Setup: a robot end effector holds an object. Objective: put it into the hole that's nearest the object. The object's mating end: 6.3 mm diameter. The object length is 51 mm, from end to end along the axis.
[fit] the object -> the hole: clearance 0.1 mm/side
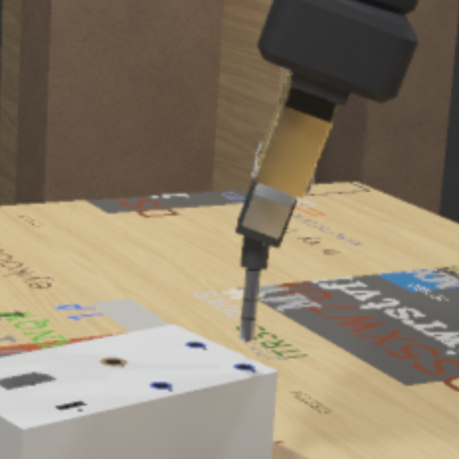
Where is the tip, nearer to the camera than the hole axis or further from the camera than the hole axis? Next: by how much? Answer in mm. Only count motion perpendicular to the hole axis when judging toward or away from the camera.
Unclear from this view: somewhere between 4.0 mm nearer and 6.0 mm further. I'd look again from closer, or from another side.
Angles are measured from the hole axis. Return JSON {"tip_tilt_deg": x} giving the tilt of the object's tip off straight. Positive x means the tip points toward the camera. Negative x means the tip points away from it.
{"tip_tilt_deg": 9}
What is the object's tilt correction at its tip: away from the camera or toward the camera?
The tip needs 9° away from the camera.
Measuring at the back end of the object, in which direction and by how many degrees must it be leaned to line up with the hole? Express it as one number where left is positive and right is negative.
+2°
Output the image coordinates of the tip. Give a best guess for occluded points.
(246, 340)
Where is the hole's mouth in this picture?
(244, 367)
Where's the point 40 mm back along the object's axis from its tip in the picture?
(256, 243)
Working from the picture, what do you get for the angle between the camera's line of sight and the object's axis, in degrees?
81 degrees
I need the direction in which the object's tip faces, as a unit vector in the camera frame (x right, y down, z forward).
[-0.10, 0.99, 0.09]
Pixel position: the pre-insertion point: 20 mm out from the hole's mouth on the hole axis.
(247, 320)
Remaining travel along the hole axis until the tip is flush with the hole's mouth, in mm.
10.3 mm
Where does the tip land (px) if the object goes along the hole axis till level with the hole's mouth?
(244, 365)
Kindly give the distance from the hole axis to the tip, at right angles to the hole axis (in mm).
2.7 mm
